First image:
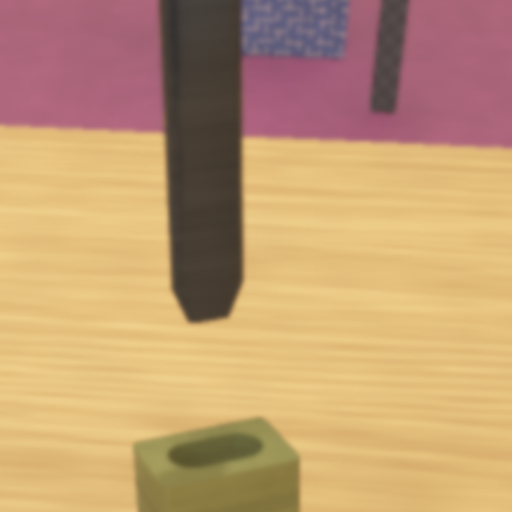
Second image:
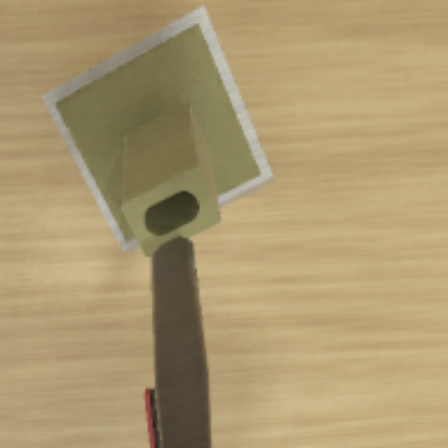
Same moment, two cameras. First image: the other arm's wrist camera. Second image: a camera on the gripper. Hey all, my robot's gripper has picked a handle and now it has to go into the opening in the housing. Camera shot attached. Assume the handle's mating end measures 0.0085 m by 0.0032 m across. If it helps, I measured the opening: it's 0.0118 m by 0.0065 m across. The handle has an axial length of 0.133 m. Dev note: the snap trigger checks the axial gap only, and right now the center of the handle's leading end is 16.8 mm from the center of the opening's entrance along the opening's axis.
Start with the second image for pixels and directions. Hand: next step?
It's lined up and straight, so slide it straight in.
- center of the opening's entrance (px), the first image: (215, 450)
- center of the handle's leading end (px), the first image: (208, 318)
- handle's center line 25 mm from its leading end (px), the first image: (202, 86)
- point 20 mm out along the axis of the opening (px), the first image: (210, 290)
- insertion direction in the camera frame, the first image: [0.04, 0.84, 0.54]
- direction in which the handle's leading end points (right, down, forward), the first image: [0.03, 0.84, 0.54]
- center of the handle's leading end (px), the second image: (171, 244)
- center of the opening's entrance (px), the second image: (171, 213)
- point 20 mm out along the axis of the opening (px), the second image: (173, 250)
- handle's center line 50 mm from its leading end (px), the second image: (181, 372)
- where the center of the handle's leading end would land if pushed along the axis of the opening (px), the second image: (169, 214)
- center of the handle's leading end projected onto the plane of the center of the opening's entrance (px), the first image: (212, 450)
